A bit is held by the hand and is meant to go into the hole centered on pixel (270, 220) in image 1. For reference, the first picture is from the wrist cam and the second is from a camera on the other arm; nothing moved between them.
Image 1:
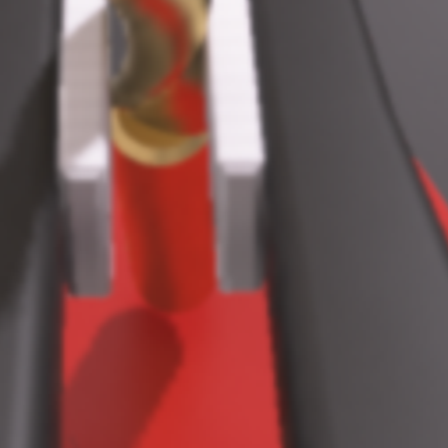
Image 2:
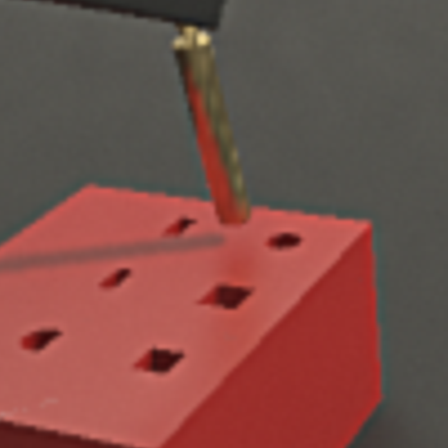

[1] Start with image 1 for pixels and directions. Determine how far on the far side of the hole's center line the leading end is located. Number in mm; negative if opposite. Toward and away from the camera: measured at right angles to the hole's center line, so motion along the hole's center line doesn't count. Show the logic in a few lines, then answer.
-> Image 1: leading end at (175, 269), hole at (270, 220)
Image 2: leading end at (235, 220), hole at (283, 241)
Let g be the gap along the axis, d the offset away from image 1's camera, and s the offset to the right in image 1
s ≈ -7.3 mm
In image 1 it looks -4.9 mm out along the axis: 0.39 g + 0.92 d + 0.05 s = -4.9
In image 2 it looks 5.1 mm out along the axis: 0.9 g + 0.19 d - 0.39 s = 5.1
Solving: g = 3.9 mm, d = -6.6 mm
So: -6.6

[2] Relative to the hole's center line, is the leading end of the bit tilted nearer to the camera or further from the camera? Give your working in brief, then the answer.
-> If it were straight, the bit would be seen about 21° from end-on
It's seen about 14° from end-on
Its rear end leans 21 - 14 = 7° nearer to the camera, so its leading end points further from the camera
So: further

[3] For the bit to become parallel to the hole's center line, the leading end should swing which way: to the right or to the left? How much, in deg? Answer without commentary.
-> left, 2°

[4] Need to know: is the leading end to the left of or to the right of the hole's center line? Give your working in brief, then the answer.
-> Leading end at (175, 269), hole at (270, 220)
Gap along the axis ≈ 3.9 mm
Pushed straight in, it lands at (174, 287)
Its miss has a component of 89.8 px to the left
Scale that way ≈ 12.34 px/mm
Offset = 89.8 / 12.34 = 7.3 mm
So: left
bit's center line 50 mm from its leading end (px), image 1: (153, 34)
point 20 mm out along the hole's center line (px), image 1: (285, 112)
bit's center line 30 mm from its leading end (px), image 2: (200, 80)
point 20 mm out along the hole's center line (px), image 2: (274, 147)
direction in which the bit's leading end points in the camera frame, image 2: [0.16, 0.85, 0.50]
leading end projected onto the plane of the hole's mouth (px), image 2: (237, 237)
